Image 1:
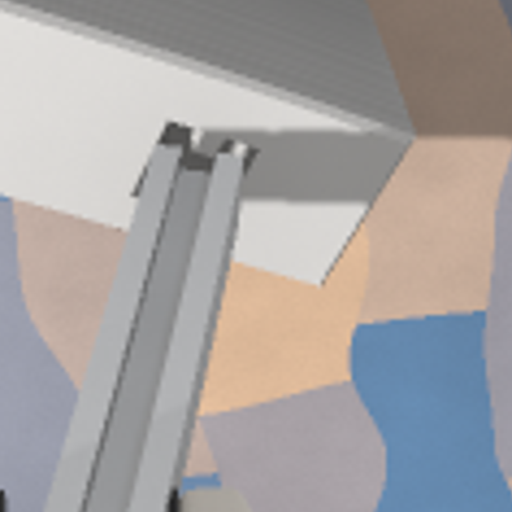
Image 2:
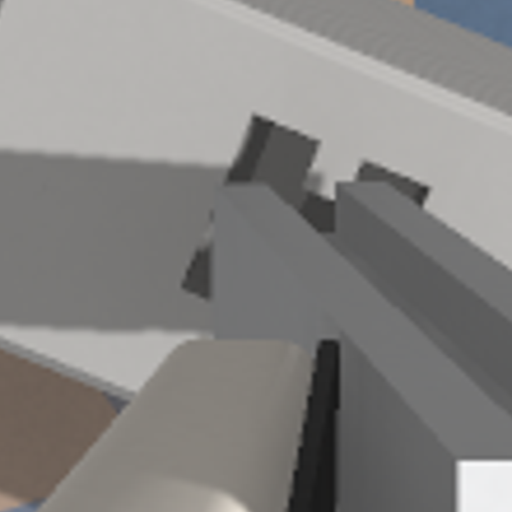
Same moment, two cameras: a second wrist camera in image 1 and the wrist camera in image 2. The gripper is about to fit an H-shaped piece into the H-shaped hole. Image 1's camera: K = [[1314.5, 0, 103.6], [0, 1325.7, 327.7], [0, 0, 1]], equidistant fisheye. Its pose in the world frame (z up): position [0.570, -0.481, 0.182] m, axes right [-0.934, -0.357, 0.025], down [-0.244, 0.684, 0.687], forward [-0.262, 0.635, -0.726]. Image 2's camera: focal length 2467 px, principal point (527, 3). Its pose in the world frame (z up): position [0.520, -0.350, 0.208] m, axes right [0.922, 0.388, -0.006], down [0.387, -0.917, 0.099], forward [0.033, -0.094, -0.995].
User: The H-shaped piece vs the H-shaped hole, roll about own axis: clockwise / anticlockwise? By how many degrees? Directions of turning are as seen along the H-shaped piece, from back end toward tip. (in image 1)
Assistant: anticlockwise, 21.1°
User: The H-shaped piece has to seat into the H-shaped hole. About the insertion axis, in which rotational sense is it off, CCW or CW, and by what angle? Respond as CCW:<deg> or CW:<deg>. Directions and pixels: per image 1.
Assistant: CCW:21.1
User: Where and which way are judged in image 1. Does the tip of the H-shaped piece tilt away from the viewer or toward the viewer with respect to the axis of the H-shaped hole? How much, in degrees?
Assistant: toward, 0.9°
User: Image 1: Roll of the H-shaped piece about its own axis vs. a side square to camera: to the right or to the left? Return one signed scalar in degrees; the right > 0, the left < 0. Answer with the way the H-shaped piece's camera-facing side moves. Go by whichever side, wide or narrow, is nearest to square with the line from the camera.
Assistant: -8.7
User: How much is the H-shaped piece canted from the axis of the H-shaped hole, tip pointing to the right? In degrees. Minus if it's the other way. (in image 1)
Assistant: 14.0
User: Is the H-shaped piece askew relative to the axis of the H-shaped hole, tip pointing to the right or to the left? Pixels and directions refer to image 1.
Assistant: right
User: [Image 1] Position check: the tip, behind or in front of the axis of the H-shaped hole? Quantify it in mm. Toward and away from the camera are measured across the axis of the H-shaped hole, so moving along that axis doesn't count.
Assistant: in front, 1.2 mm
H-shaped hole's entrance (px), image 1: (194, 172)
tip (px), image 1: (197, 184)
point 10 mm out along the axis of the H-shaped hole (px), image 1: (200, 219)
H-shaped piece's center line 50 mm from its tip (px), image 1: (119, 486)
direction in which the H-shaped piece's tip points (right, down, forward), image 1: [0.21, -0.71, 0.67]
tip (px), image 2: (298, 268)
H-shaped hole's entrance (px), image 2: (305, 238)
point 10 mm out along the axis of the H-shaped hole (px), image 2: (290, 267)
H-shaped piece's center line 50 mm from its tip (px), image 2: (448, 434)
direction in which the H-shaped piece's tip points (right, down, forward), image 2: [-0.23, -0.05, 0.97]
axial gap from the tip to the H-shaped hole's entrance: 4.3 mm
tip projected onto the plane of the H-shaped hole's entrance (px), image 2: (304, 255)
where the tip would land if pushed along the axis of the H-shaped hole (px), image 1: (195, 165)
